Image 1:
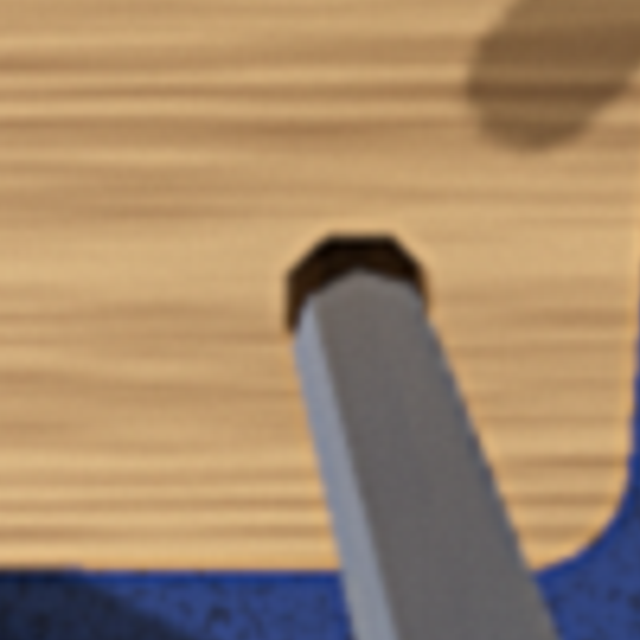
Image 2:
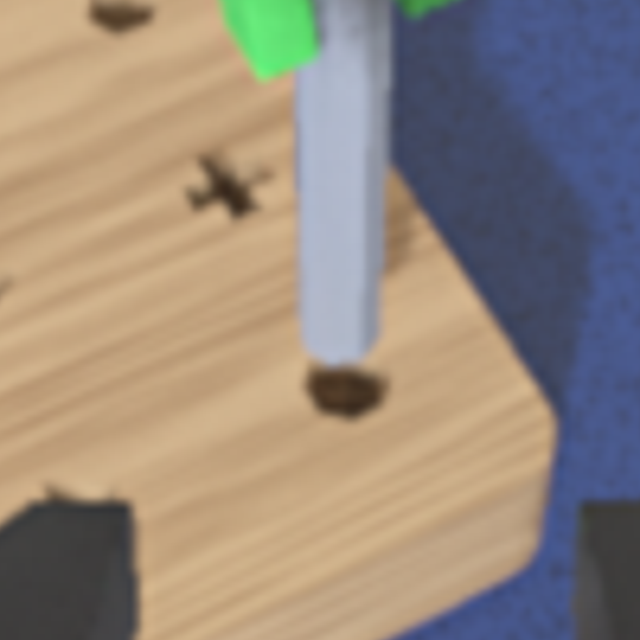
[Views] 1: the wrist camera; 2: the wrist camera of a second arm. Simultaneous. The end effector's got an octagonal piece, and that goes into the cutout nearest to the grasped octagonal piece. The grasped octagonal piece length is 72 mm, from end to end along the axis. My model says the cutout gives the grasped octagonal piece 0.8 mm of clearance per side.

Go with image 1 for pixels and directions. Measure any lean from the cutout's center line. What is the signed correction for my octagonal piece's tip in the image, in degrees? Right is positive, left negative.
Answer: 4°
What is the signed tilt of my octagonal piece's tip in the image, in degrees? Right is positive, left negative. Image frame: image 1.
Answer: -4°
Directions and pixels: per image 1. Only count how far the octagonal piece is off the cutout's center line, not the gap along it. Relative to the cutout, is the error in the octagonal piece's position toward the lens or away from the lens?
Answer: Toward the lens
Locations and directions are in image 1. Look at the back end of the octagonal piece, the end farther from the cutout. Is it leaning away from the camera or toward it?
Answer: Toward it
